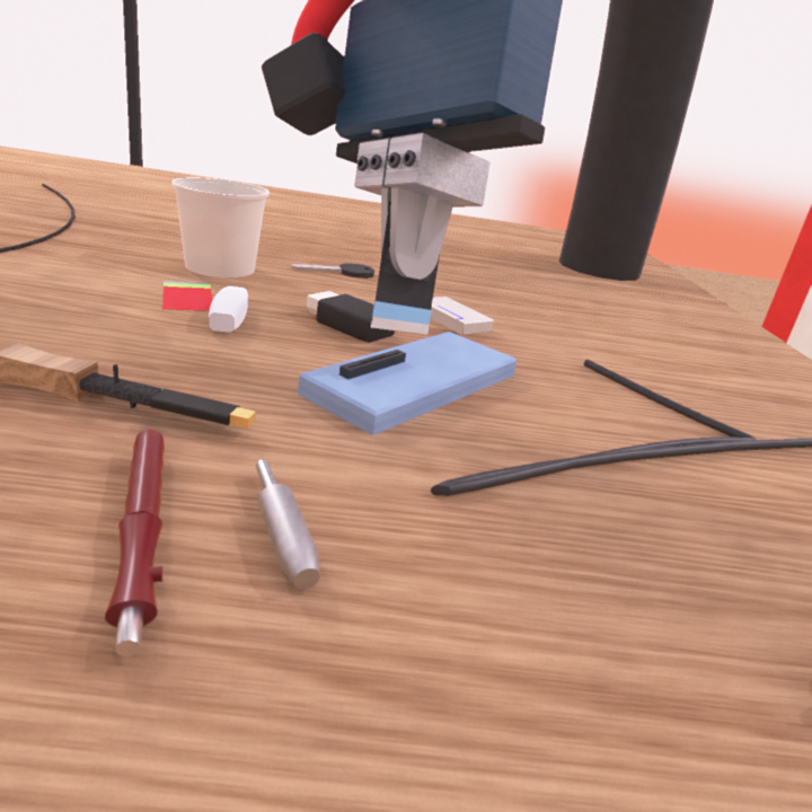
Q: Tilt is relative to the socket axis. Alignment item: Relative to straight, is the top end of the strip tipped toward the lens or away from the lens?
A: The top end is tipped 17° away from the lens.
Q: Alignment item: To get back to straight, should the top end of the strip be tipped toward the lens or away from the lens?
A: The top end should be tipped 17° toward the lens.
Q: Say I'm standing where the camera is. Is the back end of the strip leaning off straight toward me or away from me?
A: Away
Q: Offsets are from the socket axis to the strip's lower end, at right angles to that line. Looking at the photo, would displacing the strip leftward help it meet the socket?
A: Yes
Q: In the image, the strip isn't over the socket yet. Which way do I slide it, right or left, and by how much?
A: Left, 9 mm
